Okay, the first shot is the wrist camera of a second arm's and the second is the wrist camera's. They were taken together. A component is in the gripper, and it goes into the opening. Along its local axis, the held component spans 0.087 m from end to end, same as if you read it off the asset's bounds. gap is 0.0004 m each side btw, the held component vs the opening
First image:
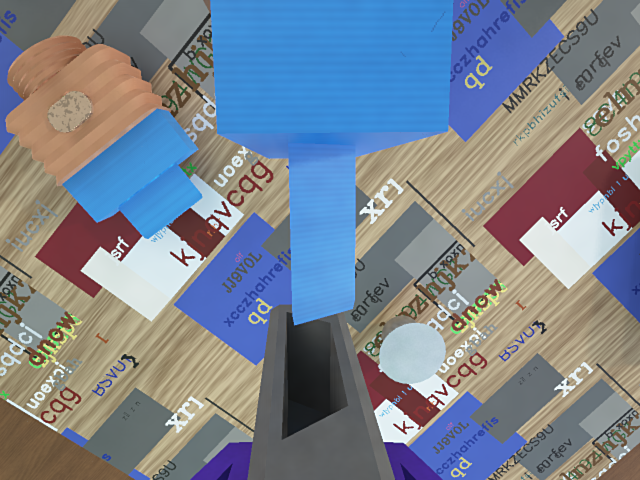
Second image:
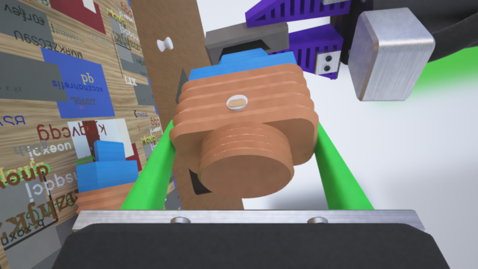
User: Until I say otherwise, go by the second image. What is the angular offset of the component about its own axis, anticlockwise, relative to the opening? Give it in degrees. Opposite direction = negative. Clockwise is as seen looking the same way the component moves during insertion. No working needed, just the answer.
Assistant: -0.7

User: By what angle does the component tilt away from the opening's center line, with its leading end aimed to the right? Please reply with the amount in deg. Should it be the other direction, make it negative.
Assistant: 3.4

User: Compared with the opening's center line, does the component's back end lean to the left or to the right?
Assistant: left

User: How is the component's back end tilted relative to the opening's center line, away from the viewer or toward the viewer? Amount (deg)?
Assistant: away, 0.8°

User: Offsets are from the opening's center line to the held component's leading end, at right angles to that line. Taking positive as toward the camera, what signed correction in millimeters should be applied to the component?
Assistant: -1 mm
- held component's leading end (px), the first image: (319, 284)
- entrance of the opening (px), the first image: (311, 357)
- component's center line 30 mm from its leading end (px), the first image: (316, 74)
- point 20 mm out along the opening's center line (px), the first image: (310, 231)
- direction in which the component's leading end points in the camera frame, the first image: [0.01, 0.99, 0.17]
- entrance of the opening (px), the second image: (243, 49)
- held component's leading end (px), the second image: (242, 56)
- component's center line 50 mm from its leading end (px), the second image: (244, 111)
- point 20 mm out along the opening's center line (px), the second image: (245, 65)
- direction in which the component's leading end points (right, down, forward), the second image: [0.00, -0.75, 0.66]
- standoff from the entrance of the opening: 12 mm
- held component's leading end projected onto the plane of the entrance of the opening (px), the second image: (241, 48)
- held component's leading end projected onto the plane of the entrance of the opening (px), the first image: (319, 354)
